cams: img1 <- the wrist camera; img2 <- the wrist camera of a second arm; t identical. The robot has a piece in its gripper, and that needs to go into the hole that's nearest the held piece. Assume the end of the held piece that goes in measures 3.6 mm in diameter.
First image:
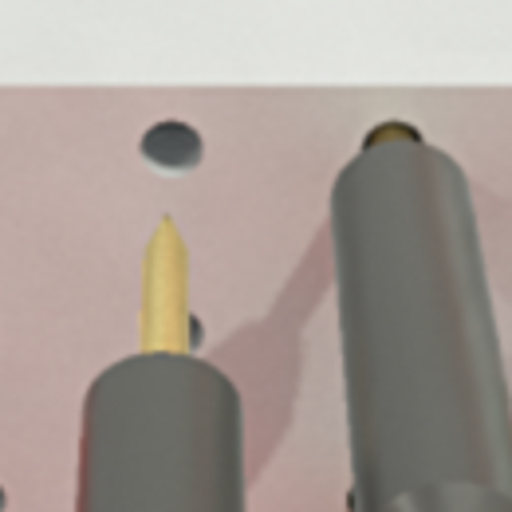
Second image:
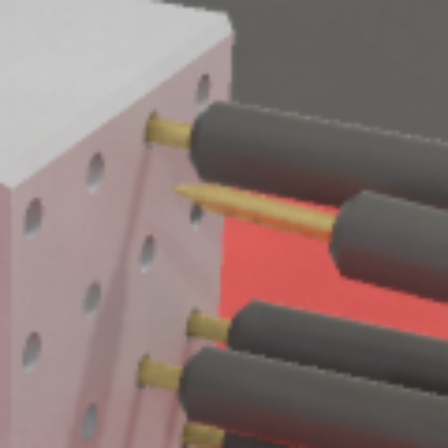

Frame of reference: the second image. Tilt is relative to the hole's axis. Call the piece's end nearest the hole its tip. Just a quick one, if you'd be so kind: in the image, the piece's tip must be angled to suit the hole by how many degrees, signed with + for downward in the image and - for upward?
+3.0°
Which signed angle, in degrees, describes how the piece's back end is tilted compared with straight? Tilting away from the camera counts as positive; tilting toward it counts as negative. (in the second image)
+1.5°
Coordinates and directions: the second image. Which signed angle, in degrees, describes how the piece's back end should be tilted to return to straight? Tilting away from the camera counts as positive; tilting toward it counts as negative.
-1.5°
